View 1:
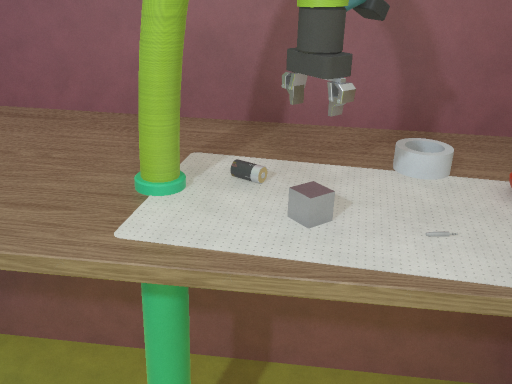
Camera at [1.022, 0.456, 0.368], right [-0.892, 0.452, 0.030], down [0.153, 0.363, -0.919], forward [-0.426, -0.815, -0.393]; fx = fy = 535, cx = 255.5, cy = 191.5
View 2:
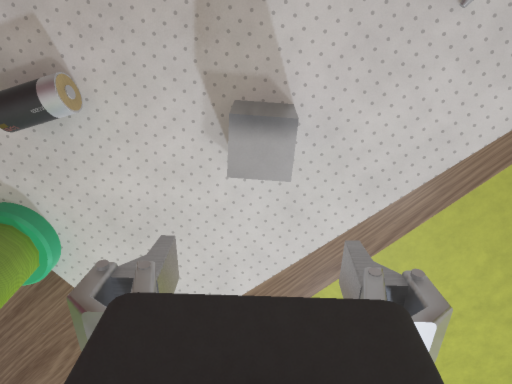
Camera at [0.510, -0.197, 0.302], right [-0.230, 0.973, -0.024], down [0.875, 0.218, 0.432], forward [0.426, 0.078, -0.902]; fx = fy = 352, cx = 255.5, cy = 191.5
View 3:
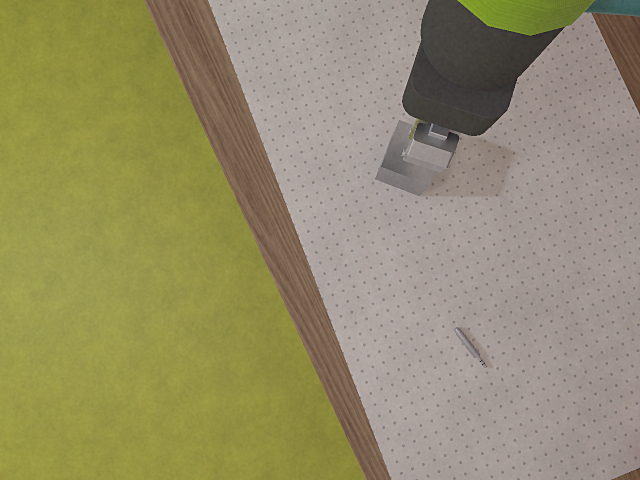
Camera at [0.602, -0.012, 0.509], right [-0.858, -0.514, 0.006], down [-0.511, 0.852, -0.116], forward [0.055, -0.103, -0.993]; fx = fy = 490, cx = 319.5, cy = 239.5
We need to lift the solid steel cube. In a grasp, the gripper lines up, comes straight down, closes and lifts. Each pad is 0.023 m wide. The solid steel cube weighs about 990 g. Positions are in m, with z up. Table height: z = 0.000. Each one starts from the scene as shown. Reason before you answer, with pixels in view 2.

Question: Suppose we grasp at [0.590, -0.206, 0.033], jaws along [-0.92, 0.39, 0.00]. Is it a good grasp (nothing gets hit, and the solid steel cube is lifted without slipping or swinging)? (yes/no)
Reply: Open fingertips: [205, 164] and [256, 93]
Their height above the table: 0.033 m
Way in: clear.
The fingers overlap it by 0.018 m from their tips.
They meet a corner or a slope.
That's too steep for friction to hold.
Answer: no

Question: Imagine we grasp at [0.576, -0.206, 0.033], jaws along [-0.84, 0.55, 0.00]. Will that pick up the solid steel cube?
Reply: Open fingertips: [201, 143] and [267, 80]
Their height above the table: 0.033 m
Way in: clear.
The fingers overlap it by 0.017 m from their tips.
They meet a corner or a slope.
That's too steep for friction to hold.
Answer: No.

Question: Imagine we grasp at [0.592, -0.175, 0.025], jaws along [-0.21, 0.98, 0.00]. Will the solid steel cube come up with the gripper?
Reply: Open fingertips: [223, 138] and [310, 140]
Their height above the table: 0.025 m
Way in: clear.
The fingers overlap it by 0.025 m from their tips.
Width at the pads: 0.050 m
Once gripped, the pads press on it about 5° from head-on.
Weight: about 990 g
Center of mass: [261, 139], 0.001 m horizontally from the middle of where it's gripped
The pads can hold that.
Answer: Yes

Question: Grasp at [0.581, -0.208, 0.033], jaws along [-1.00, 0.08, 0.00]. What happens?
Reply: Open fingertips: [216, 160] and [242, 74]
Their height above the table: 0.033 m
Way in: a finger hits the solid steel cube at [227, 173].
Answer: A finger hits the solid steel cube on the way in.

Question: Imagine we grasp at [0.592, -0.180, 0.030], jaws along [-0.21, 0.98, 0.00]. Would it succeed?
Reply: Open fingertips: [217, 138] and [306, 140]
Their height above the table: 0.030 m
Way in: clear.
The fingers overlap it by 0.021 m from their tips.
Width at the pads: 0.051 m
Once gripped, the pads press on it head-on.
Weight: about 990 g
Center of mass: [261, 139], 0.002 m horizontally from the middle of where it's gripped
The pads can hold that.
Answer: Yes.

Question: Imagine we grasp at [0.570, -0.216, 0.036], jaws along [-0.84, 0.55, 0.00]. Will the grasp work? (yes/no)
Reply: Open fingertips: [189, 134] and [255, 69]
Their height above the table: 0.036 m
Way in: clear.
The fingers overlap it by 0.014 m from their tips.
They meet a corner or a slope.
That's too steep for friction to hold.
Answer: no
